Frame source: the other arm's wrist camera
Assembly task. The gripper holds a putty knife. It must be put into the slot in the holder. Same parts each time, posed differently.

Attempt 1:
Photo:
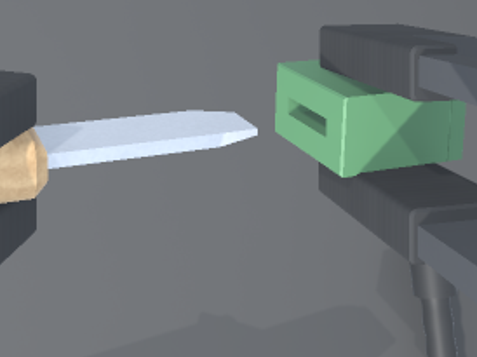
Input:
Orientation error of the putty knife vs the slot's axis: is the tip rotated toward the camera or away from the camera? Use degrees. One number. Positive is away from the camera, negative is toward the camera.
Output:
0
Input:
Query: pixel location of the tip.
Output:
[245, 123]

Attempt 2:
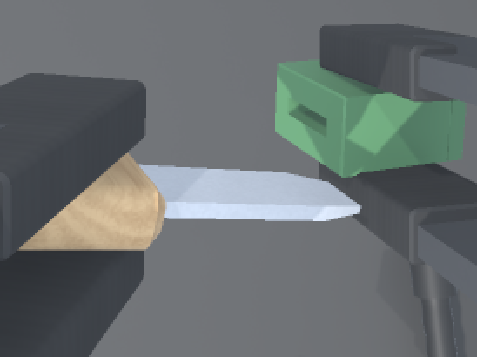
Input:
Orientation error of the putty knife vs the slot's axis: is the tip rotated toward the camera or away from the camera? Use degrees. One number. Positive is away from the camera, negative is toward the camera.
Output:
7
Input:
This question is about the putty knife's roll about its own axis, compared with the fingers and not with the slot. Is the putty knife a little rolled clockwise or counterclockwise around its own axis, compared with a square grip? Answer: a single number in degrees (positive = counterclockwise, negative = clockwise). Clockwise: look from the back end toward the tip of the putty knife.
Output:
-4
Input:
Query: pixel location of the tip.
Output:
[343, 197]

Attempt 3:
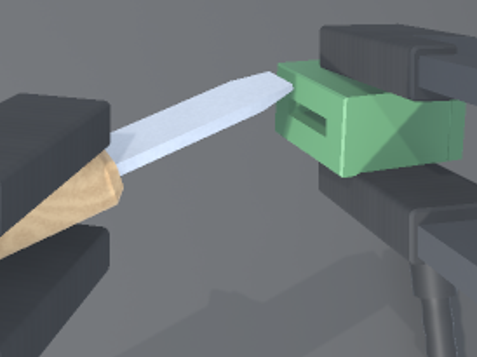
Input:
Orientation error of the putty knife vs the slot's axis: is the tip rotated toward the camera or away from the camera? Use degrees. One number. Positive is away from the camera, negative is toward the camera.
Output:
-6
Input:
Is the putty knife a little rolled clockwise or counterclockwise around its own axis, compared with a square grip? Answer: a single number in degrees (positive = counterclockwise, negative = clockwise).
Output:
-2
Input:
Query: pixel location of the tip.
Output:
[281, 80]

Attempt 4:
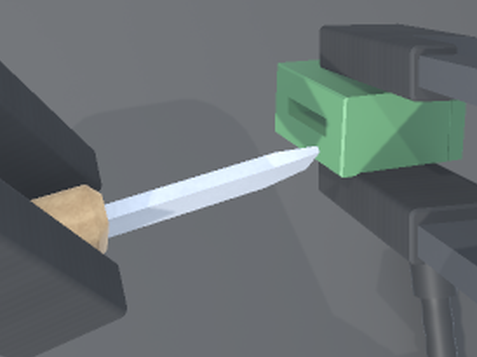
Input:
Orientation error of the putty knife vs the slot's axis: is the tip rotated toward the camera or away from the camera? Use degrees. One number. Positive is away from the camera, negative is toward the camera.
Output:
-9
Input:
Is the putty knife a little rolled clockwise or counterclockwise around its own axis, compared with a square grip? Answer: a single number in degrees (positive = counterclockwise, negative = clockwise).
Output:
-14
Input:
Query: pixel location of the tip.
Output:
[311, 157]

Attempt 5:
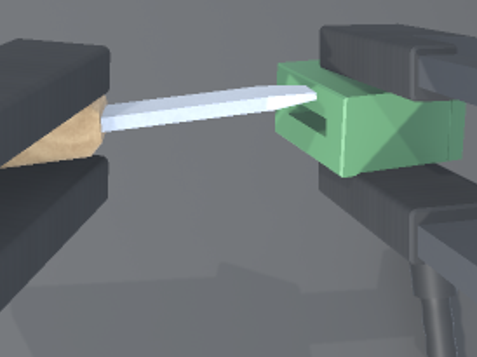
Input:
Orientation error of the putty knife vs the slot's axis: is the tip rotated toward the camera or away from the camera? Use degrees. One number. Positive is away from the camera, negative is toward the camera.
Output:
-19
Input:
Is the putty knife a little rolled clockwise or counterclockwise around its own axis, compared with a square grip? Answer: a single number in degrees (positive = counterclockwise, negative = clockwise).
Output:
8
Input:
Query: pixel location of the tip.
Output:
[310, 91]

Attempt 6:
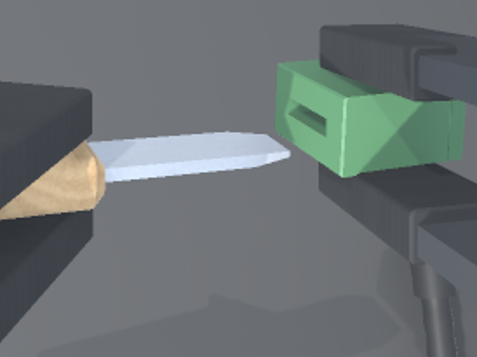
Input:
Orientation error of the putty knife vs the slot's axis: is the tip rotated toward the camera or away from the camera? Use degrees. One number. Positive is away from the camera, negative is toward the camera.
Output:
1
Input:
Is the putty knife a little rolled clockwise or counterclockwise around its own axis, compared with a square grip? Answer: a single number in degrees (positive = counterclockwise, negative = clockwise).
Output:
0
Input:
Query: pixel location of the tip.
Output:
[277, 145]

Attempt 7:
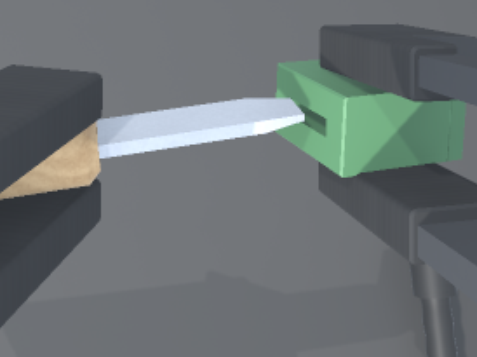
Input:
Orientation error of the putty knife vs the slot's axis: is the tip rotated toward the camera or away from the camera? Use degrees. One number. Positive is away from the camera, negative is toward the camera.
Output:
-15
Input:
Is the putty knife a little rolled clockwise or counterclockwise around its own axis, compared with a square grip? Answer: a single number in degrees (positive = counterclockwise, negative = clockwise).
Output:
-1
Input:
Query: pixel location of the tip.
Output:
[297, 108]
